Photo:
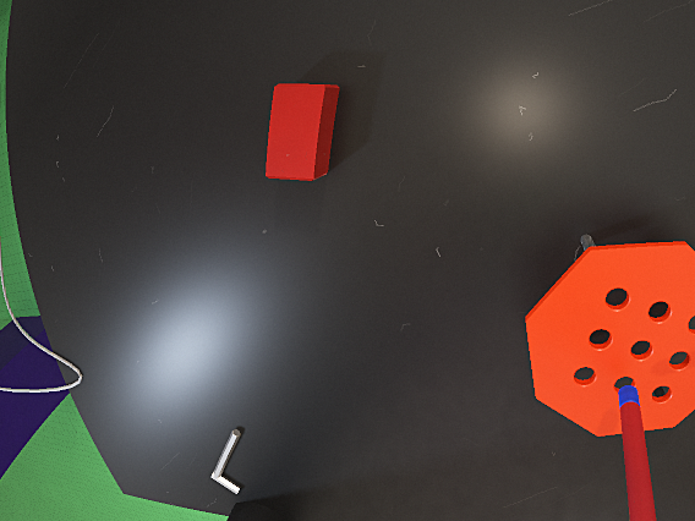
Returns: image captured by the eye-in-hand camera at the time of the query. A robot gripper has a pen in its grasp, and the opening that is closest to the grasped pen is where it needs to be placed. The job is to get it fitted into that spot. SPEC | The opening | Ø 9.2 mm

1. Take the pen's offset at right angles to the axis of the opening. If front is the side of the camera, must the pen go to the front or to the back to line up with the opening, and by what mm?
To the back, 3.8 mm.

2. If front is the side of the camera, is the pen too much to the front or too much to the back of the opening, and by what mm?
Too much to the front, 3.8 mm.

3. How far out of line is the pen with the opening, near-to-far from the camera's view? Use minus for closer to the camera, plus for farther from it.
-3.8 mm

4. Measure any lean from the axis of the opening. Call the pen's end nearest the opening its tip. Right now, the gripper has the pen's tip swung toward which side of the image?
Right

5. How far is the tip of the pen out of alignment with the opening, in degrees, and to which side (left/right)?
7 degrees, right

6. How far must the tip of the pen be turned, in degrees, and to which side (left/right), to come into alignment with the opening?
7 degrees, left
